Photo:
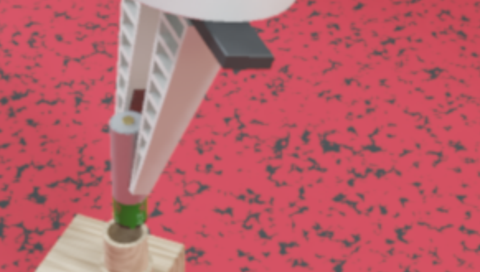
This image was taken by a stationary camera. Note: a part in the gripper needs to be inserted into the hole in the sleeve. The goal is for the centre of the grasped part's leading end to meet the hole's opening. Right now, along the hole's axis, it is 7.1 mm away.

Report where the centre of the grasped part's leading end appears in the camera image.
(130, 217)

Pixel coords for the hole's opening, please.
(125, 231)

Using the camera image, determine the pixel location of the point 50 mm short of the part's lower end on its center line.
(128, 121)

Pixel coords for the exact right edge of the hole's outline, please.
(143, 231)

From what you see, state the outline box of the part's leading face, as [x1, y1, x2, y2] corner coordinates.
[113, 206, 148, 229]

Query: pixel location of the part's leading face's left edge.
(113, 218)

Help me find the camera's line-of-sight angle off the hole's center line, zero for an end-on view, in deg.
47°

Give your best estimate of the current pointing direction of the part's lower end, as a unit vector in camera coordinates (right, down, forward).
[-0.02, 0.76, 0.65]

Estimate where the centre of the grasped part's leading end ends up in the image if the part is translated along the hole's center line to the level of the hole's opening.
(131, 230)

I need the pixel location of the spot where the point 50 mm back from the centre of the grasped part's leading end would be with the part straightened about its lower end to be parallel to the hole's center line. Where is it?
(127, 121)

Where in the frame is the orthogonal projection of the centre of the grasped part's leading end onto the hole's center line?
(124, 219)

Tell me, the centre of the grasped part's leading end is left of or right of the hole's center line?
Right

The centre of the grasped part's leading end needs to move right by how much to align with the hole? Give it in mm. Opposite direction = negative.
-2

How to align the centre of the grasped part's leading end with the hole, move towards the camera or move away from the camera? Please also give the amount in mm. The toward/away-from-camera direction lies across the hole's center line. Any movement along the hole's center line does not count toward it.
0 mm

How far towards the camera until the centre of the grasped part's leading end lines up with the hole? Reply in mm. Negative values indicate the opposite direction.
0

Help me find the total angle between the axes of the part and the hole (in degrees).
0°
